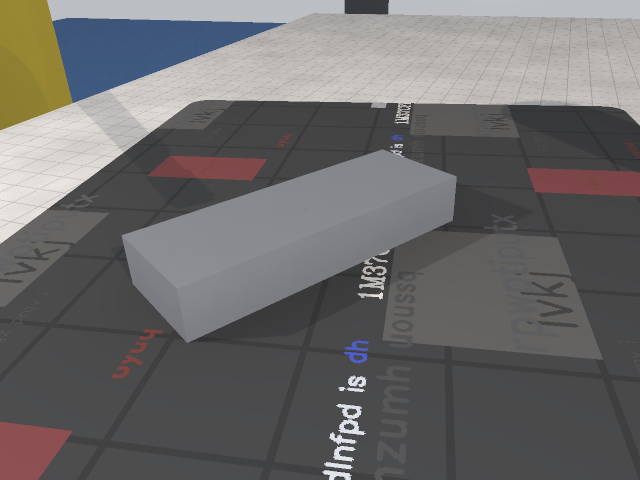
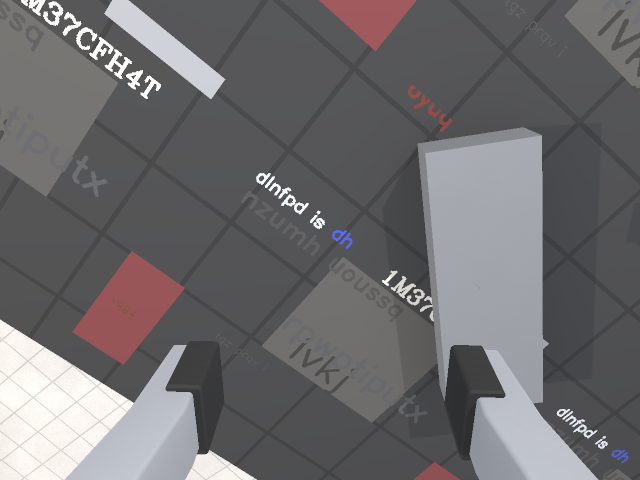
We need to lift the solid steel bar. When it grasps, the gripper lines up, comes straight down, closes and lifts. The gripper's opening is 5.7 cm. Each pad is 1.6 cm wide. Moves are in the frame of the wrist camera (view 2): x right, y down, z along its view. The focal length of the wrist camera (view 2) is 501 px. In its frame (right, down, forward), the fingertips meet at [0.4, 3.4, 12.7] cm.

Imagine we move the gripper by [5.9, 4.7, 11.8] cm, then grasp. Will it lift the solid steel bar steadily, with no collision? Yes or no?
No

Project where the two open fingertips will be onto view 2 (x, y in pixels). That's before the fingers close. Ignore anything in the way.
[388, 403] and [505, 406]
